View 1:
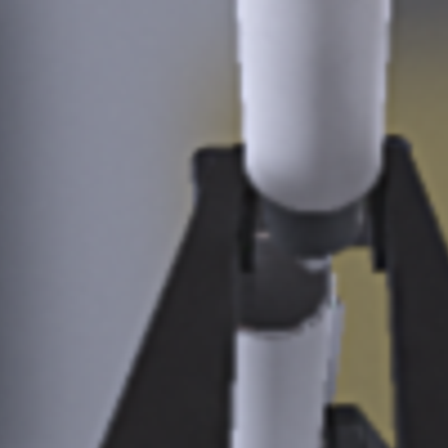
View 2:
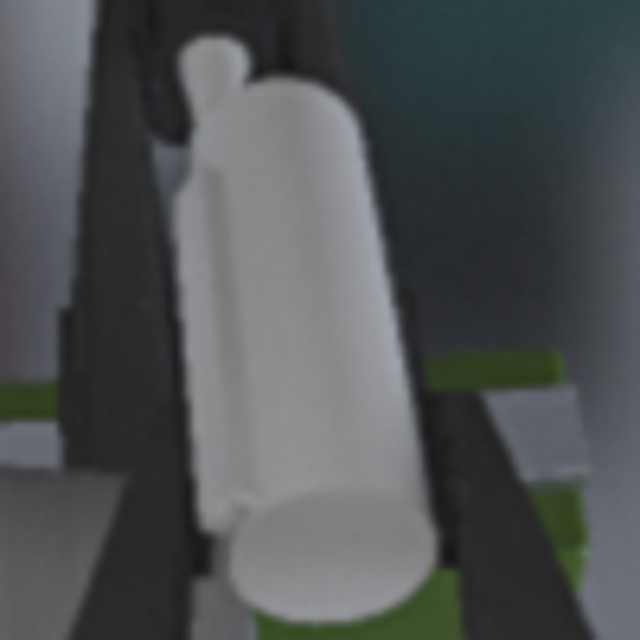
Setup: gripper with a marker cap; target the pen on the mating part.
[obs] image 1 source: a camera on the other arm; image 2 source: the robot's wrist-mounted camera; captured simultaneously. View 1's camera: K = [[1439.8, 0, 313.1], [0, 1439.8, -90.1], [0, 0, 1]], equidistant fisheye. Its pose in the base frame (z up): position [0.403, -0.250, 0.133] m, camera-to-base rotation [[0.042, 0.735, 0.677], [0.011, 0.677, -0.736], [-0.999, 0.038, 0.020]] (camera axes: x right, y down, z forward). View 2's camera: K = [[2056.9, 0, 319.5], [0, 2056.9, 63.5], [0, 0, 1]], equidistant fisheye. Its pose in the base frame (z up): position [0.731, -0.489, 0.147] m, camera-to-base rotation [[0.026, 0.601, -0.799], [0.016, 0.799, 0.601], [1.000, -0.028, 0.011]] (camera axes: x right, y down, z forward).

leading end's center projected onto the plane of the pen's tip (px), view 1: [270, 280]
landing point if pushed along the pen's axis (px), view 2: [274, 140]
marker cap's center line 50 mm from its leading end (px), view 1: [266, 443]
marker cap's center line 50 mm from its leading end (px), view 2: [327, 514]
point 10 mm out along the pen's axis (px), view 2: [219, 179]
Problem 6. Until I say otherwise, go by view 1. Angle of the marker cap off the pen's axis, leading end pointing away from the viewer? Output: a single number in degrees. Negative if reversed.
0
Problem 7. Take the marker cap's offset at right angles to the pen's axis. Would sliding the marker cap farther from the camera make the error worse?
No
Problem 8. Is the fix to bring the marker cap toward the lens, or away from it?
Away from the lens, 4 mm.
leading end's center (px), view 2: [274, 146]
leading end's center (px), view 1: [270, 283]
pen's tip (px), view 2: [216, 116]
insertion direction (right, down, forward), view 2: [-0.07, -0.60, 0.80]
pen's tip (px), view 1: [313, 257]
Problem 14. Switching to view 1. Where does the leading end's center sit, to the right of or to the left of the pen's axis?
left
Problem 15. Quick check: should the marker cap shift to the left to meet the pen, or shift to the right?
It should shift to the right.
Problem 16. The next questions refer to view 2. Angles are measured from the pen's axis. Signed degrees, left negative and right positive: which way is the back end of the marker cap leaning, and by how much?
+2°
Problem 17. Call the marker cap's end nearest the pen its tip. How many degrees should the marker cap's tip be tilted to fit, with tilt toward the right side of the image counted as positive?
2°
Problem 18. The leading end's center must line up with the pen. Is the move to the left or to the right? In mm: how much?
left, 6 mm
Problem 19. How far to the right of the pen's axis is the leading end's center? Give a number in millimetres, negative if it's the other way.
6
